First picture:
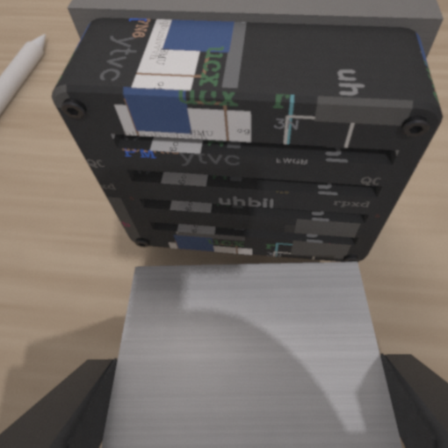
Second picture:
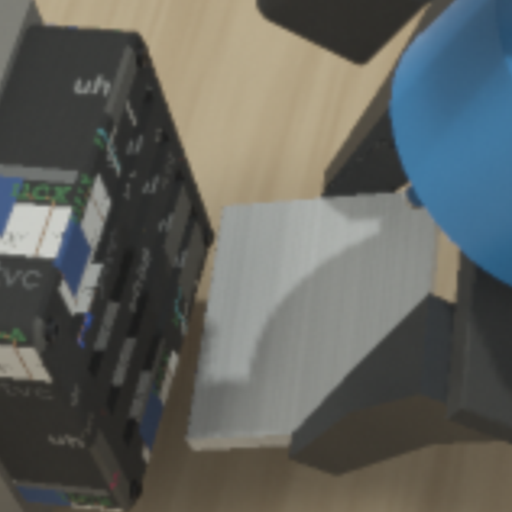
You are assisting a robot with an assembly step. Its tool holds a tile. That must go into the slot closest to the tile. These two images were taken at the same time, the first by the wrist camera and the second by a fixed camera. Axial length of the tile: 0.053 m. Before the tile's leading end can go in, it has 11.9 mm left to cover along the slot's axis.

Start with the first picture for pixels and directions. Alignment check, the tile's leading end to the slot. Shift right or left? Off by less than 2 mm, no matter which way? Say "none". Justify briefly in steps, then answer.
Leading end at (246, 267), slot at (251, 233)
Gap along the axis ≈ 11.9 mm
Pushed straight in, it lands at (249, 230)
Its miss has a component of 2.7 px left
Scale that way ≈ 3.2 px/mm
Offset = 2.7 / 3.2 = 0.8 mm
Answer: none
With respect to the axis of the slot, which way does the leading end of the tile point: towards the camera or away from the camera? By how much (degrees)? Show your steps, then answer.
If it were straight, the tile would be seen about 70° from end-on
It's seen about 63° from end-on
Its tail end leans 70 - 63 = 7° towards the camera, so its leading end points away from the camera
Answer: 7° away
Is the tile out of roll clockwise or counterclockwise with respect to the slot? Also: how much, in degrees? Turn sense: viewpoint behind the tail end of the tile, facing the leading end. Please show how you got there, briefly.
Across its leading end, its midline runs from (136, 270) to (355, 265)
Matched to the slot, that would run from (136, 270) to (355, 265)
So it's rolled about 0°
Answer: 0°
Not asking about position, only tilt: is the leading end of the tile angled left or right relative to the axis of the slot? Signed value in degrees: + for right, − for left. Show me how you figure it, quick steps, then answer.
Leading end at (246, 267)
30 mm back along its center line: (248, 385)
If it were straight, that would be at (235, 388)
The difference has a component of 12.8 px right
At about 4.14 px/mm, that's 12.8 / 4.14 = 3.1 mm
Its tail end leans asin(3.1 / 30) = 6° that way, so its leading end points left
Answer: -6
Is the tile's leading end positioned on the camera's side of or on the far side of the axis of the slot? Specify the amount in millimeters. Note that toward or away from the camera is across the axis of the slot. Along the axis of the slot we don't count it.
2.2 mm to the camera's side
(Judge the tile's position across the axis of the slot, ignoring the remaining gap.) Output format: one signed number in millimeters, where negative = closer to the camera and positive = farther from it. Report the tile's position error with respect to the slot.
-2.2
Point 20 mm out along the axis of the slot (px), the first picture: (246, 299)
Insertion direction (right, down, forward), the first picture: [0.10, -0.77, 0.63]
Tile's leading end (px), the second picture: (208, 324)
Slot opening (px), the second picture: (161, 321)
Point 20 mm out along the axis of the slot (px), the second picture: (244, 329)
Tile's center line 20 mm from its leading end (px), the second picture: (291, 318)
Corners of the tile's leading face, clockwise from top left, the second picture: (222, 206), (228, 217), (192, 450), (185, 439)
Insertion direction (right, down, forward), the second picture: [-0.99, -0.09, 0.14]
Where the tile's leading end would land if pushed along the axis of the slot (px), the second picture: (158, 319)
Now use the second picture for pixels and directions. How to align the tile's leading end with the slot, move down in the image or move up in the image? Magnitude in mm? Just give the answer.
0.5 mm down
